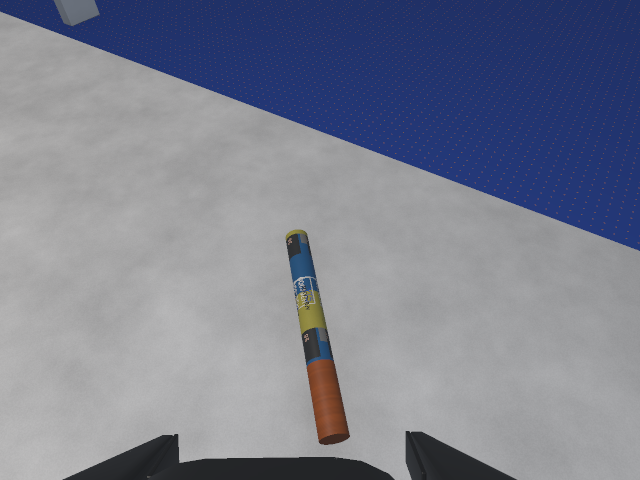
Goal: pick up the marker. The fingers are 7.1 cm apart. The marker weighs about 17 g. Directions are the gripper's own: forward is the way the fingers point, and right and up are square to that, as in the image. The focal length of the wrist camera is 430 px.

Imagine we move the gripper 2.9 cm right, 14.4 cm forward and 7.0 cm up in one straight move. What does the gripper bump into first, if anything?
Nothing

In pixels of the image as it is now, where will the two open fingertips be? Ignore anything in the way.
[295, 217] and [406, 215]

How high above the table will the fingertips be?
4.3 cm

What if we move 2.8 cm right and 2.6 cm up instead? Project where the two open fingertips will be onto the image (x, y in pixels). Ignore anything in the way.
[267, 366] and [496, 362]

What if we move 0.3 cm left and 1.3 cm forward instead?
[181, 428] and [388, 425]
